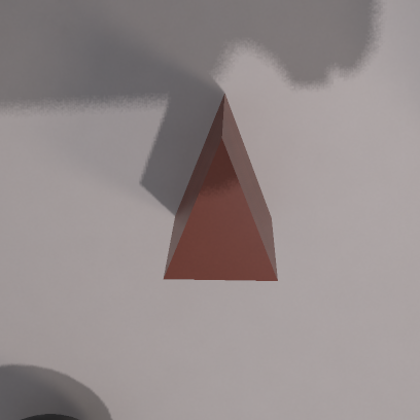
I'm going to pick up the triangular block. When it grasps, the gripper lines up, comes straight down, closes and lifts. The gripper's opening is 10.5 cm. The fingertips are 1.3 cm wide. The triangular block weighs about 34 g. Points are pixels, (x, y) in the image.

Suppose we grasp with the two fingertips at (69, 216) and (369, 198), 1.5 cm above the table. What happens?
It's held firmly, and lifts cleanly.
